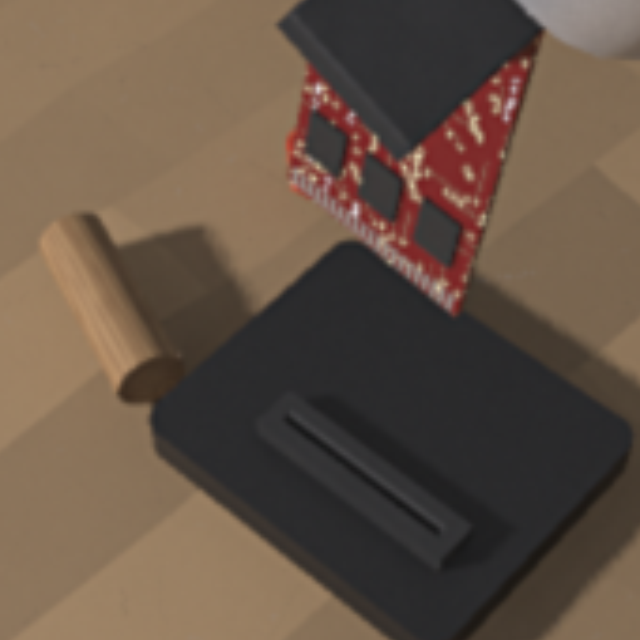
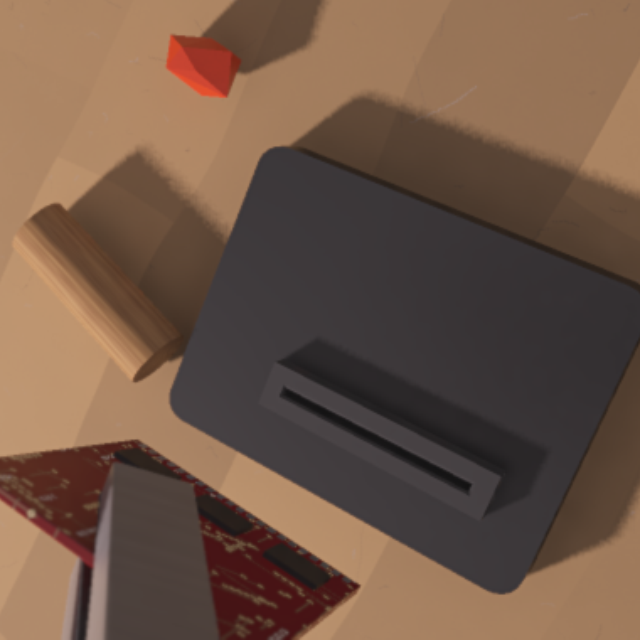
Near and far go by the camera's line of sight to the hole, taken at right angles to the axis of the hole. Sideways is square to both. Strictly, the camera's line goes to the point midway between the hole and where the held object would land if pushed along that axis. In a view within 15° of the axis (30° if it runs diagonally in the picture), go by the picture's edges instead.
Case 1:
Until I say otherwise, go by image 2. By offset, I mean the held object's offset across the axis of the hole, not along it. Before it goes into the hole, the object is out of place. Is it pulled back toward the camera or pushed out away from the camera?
Pulled back

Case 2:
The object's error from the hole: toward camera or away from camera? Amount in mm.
Toward camera, 2.0 mm.

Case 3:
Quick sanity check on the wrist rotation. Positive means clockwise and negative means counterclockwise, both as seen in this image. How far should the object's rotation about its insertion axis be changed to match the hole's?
-4.0°

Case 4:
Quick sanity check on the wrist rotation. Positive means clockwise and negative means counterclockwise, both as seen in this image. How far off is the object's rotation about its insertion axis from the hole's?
4.0°

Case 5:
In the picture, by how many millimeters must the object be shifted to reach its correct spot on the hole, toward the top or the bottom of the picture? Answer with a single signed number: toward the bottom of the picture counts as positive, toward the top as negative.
+1.0 mm

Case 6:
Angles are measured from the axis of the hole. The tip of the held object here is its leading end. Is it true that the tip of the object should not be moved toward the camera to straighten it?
No

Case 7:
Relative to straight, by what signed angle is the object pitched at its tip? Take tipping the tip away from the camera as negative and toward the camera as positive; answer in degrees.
-10.5°

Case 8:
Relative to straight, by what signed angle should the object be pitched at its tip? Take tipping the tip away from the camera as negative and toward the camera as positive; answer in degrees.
+10.5°

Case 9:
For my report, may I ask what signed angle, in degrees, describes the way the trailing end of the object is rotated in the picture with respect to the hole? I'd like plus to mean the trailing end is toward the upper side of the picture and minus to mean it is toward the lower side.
+3.2°

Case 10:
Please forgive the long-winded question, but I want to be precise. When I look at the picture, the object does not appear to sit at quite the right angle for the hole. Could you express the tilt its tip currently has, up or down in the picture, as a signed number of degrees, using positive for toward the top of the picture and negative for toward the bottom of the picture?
-3.2°

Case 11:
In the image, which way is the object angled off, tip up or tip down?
Tip down
